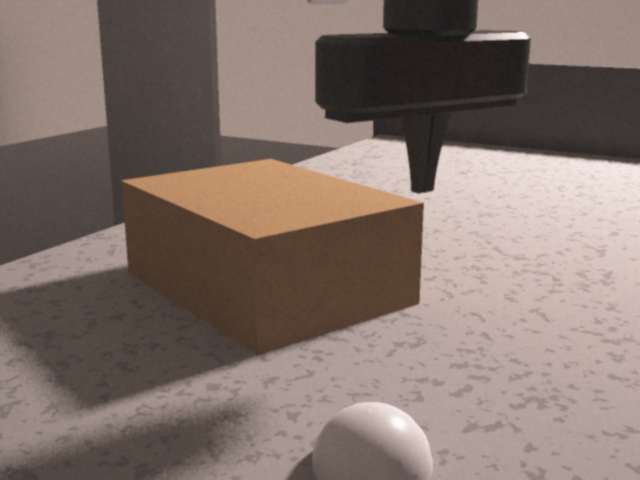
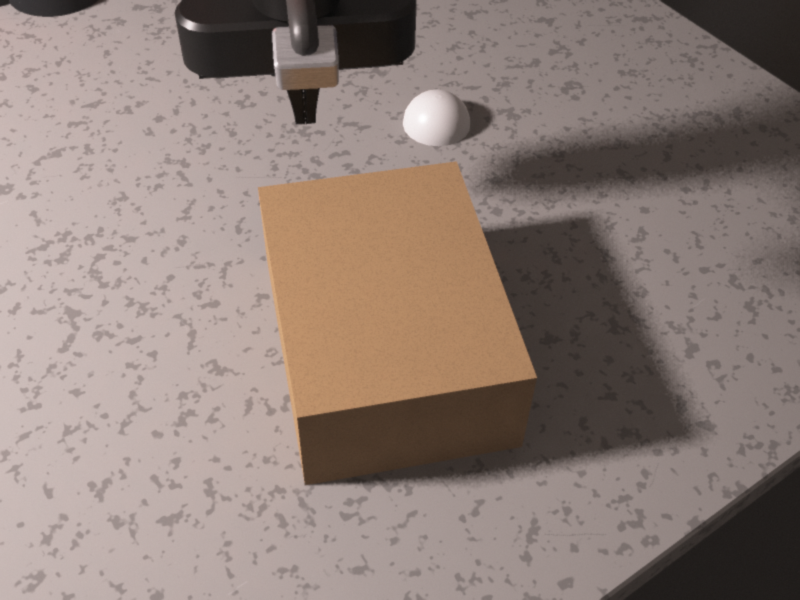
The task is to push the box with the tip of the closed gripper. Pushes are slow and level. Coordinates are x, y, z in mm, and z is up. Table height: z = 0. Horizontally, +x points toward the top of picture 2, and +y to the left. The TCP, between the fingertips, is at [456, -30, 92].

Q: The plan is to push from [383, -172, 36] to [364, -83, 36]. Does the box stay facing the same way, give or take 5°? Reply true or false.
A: false
